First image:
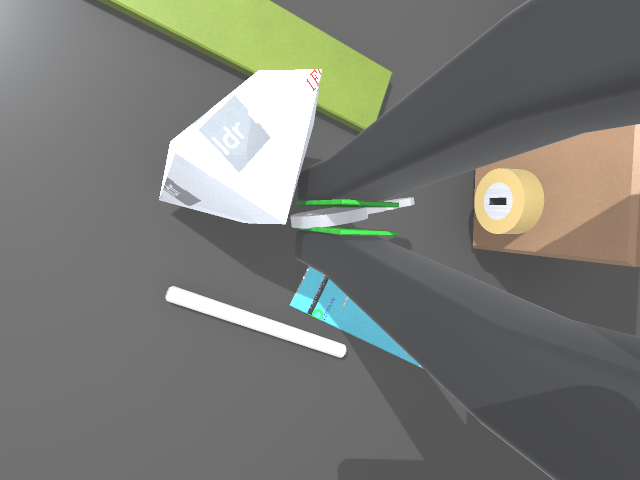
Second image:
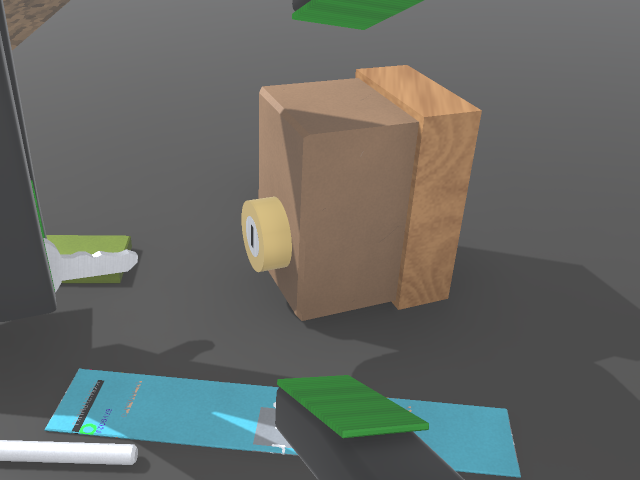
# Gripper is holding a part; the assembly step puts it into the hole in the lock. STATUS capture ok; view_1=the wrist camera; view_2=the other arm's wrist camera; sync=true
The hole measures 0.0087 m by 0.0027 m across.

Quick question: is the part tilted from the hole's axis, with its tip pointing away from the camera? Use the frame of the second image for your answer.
Yes
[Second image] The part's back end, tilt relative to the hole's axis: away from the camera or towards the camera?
Towards
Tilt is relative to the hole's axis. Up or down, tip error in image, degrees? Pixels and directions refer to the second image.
Down 2°
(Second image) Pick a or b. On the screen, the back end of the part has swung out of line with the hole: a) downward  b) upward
b
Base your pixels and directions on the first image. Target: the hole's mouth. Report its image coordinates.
[497, 201]
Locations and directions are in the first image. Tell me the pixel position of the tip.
[411, 200]
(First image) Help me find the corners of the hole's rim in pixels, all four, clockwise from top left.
[489, 197], [506, 197], [506, 204], [489, 204]
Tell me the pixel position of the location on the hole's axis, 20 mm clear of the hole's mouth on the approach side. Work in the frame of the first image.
[456, 200]
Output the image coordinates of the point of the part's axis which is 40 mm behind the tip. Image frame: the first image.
[314, 219]
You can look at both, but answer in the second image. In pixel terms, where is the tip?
[136, 257]
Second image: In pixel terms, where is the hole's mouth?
[252, 236]
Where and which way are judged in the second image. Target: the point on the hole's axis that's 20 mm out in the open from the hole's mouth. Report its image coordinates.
[195, 246]
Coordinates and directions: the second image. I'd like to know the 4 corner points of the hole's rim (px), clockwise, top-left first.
[251, 223], [253, 227], [253, 249], [251, 245]
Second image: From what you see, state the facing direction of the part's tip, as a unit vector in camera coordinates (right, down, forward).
[0.83, -0.11, 0.55]
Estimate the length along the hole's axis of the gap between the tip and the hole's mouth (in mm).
39.6 mm
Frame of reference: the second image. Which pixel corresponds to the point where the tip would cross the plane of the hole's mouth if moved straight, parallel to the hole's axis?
[253, 237]
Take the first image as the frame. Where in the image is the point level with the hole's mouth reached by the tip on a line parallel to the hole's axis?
[497, 203]
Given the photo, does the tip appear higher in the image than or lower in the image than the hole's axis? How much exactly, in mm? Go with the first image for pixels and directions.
Lower, 0.7 mm
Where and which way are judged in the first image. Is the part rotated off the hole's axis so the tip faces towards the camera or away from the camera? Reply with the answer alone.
Away
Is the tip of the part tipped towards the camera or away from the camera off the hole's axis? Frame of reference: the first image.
Away
